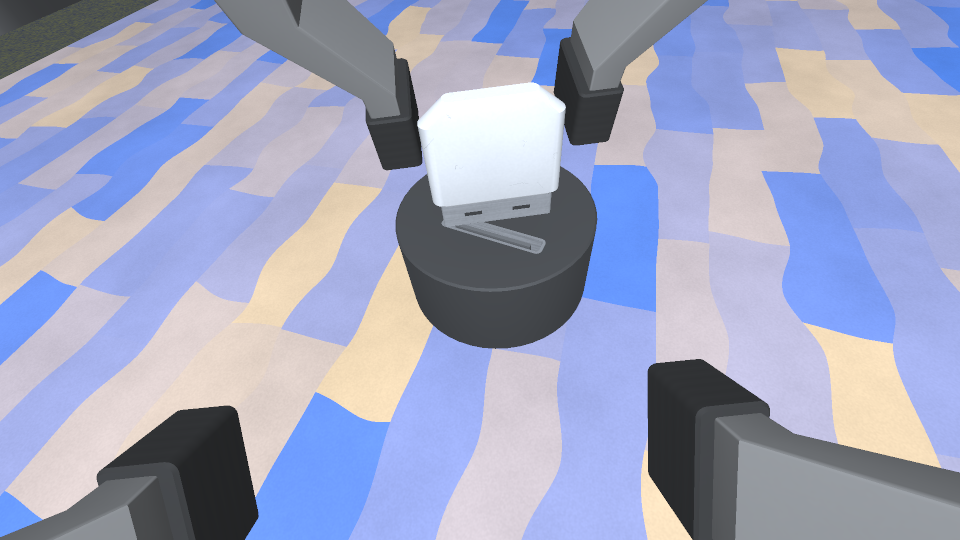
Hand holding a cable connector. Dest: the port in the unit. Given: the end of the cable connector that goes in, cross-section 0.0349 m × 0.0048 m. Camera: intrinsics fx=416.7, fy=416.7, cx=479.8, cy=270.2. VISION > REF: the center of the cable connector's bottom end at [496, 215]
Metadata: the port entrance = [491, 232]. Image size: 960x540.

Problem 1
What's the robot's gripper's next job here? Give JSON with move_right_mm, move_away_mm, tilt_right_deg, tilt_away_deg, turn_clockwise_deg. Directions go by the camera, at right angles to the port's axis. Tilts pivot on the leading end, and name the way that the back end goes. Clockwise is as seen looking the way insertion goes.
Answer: {"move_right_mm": -2.0, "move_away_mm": -1.6, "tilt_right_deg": 0, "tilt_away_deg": 0, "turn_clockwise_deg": 33}
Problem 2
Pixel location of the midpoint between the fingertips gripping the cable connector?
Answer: [491, 126]
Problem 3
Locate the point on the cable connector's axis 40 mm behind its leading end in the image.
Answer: [490, 100]
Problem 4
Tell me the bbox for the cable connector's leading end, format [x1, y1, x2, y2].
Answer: [443, 203, 550, 227]
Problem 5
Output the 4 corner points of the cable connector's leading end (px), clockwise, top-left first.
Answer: [443, 217], [547, 203], [550, 213], [444, 227]
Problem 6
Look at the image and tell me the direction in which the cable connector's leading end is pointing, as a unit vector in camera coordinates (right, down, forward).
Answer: [0.07, 0.64, 0.77]
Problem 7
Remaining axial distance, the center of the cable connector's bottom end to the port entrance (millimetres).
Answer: 6 mm
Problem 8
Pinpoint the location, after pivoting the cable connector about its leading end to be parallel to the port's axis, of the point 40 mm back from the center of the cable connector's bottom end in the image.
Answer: [490, 100]
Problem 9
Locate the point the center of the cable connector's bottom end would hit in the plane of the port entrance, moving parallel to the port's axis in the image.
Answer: [497, 228]
